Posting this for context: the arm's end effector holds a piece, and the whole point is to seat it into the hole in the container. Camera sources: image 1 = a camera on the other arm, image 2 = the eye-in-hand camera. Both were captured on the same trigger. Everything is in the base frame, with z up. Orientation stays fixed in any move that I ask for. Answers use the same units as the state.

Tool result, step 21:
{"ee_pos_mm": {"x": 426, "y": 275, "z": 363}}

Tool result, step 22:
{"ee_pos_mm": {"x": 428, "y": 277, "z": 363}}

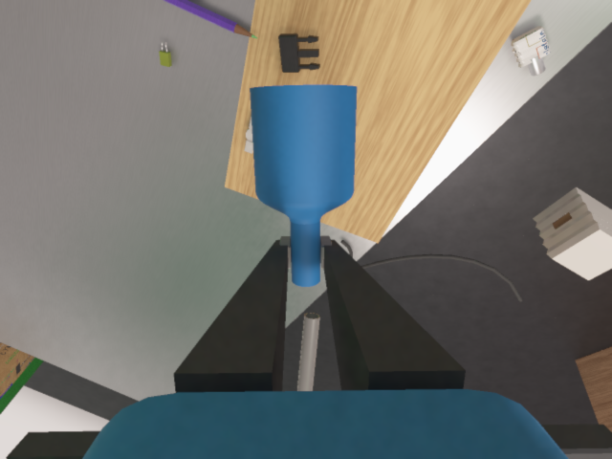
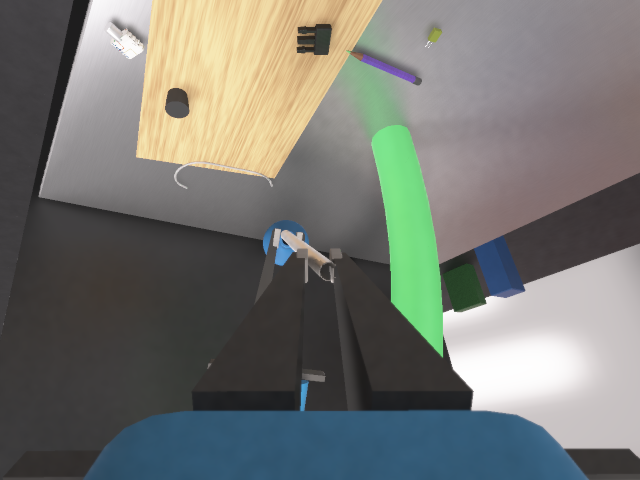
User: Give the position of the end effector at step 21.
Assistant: {"x": 426, "y": 275, "z": 363}

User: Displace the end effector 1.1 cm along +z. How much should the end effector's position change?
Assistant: {"x": 0, "y": 0, "z": 11}
